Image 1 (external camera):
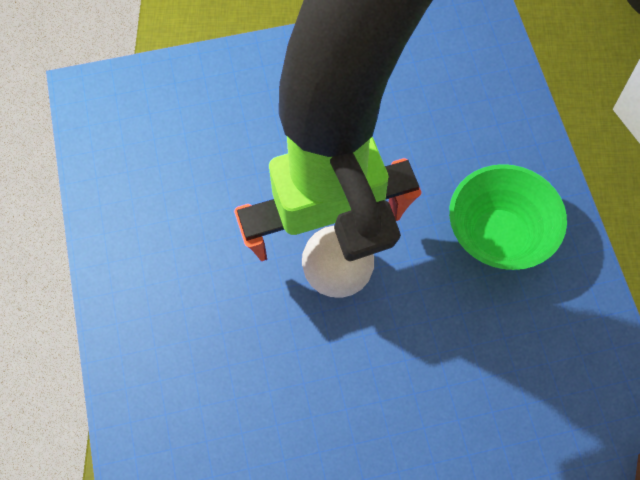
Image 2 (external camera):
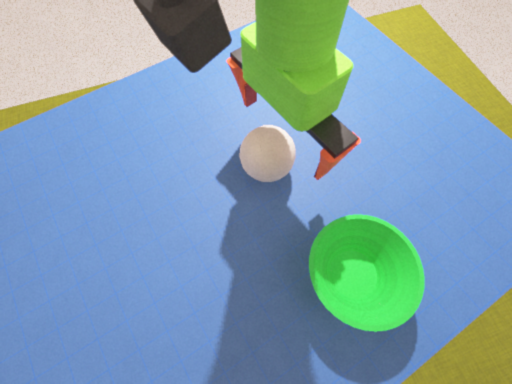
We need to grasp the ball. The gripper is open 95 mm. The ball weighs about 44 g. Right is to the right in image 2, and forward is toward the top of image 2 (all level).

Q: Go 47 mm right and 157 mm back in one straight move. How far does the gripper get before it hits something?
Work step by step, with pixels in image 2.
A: Path of the gripper's tip: (283, 136) to (360, 326)
Height above the table: 35 mm to 35 mm
After 27 mm, a finger hits the ball at (254, 129).
Answer: About 27 mm
